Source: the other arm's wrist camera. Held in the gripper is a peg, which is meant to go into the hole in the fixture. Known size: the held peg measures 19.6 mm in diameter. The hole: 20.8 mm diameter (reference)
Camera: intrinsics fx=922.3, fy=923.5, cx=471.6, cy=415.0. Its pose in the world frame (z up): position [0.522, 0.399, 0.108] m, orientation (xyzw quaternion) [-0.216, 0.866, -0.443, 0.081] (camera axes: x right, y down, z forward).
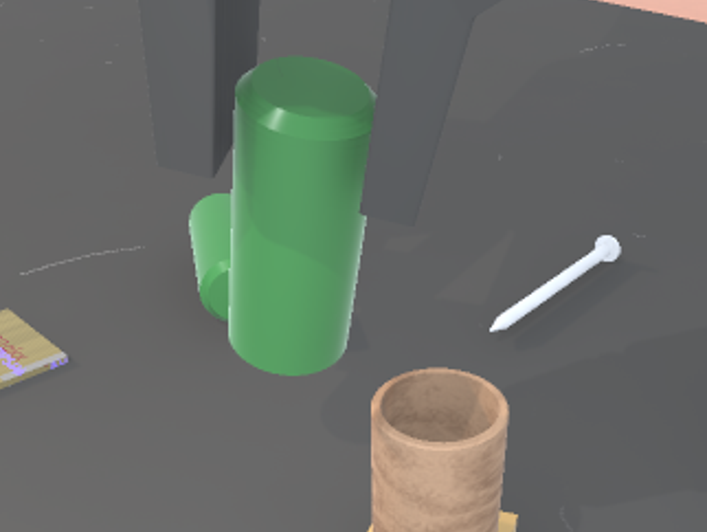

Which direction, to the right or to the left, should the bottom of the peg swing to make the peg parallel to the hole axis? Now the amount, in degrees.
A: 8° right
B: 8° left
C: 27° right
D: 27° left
A
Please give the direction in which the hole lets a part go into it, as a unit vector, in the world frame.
[0.00, 0.00, -1.00]
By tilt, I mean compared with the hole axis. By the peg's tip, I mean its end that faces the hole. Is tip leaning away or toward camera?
away
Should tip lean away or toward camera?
toward
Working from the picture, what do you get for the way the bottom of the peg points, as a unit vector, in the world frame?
[0.22, -0.09, -0.97]
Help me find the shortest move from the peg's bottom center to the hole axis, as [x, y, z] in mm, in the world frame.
[-24.3, -9.8, 0.0]
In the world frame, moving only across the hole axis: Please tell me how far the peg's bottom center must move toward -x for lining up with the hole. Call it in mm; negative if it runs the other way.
+24.3
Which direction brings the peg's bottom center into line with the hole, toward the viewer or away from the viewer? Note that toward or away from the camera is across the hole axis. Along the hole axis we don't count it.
Toward
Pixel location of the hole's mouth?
(440, 405)
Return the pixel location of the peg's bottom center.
(287, 342)
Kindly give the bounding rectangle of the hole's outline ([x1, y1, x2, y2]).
[380, 372, 499, 442]
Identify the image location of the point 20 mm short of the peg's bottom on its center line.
(296, 247)
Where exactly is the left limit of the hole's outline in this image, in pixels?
(380, 406)
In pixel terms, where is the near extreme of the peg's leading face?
(284, 375)
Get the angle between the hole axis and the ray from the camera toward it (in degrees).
54
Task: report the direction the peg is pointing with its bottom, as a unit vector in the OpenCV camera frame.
[-0.21, 0.67, 0.71]
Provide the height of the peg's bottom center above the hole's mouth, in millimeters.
10.3
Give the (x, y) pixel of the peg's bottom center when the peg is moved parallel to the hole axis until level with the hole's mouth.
(291, 392)
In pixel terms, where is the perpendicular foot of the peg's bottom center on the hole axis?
(442, 355)
